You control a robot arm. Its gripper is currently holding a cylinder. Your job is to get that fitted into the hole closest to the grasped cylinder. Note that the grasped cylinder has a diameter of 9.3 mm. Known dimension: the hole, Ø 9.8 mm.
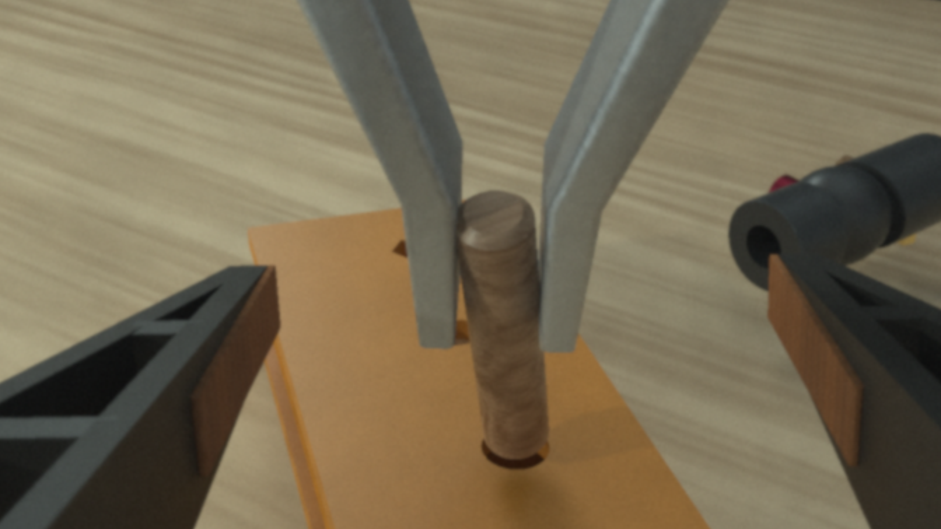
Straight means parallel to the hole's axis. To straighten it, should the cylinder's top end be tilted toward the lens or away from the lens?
Away from the lens, 19 degrees.
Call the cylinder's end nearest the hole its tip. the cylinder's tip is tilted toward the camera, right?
no
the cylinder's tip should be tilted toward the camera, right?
yes
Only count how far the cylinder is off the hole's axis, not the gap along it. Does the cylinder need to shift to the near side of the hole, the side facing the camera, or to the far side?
far
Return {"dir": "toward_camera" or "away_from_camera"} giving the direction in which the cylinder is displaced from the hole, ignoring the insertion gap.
{"dir": "toward_camera"}
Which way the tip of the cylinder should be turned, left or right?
It should be turned to the left.
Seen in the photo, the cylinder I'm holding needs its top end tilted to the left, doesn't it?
No
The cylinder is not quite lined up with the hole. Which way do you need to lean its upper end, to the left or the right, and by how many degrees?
To the right, 5°
